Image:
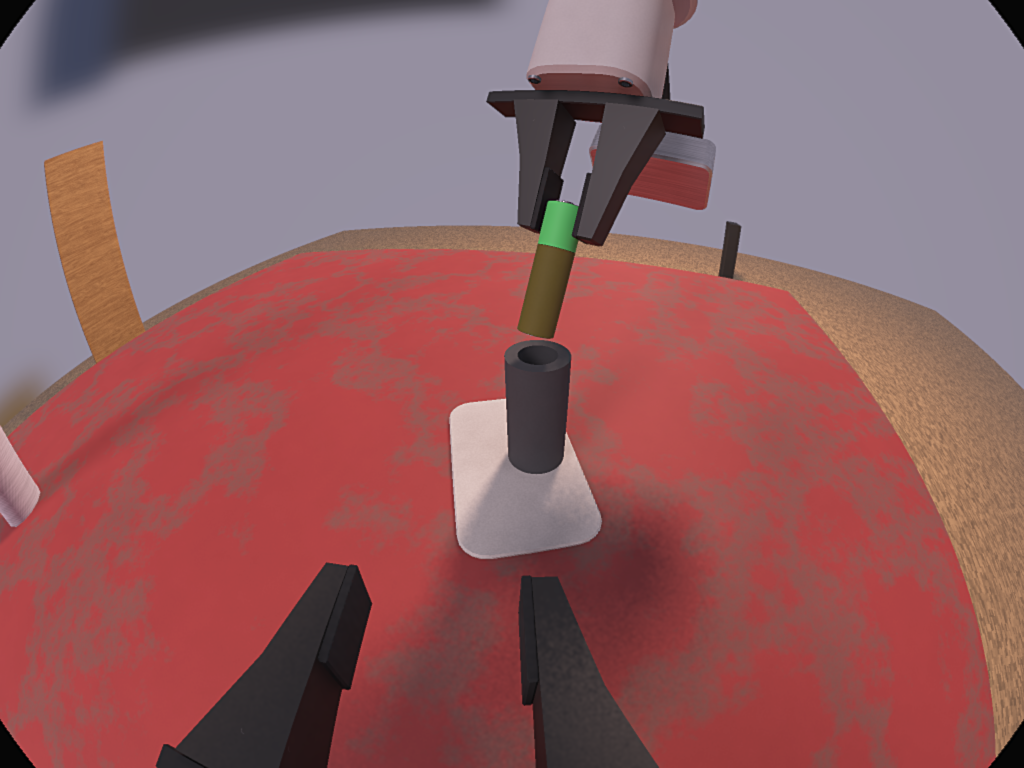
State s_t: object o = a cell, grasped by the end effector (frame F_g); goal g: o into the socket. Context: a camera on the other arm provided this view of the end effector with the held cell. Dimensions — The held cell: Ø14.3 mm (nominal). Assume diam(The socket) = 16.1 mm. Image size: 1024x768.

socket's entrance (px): x=537, y=354
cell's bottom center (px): x=535, y=333
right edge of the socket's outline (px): x=558, y=355
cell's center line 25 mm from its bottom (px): x=551, y=269
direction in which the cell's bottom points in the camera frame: [-0.23, 0.93, 0.30]
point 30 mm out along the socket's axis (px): x=538, y=281
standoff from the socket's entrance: 9 mm
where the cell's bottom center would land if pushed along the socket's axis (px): x=535, y=355
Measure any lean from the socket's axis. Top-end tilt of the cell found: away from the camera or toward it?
The top end is tilted 16° away from the camera.
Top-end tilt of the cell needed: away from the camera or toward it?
The top end needs tilting 16° toward the camera.
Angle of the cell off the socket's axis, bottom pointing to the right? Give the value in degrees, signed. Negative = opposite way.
-13
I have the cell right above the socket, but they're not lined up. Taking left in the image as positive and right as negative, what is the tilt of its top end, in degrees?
-13°
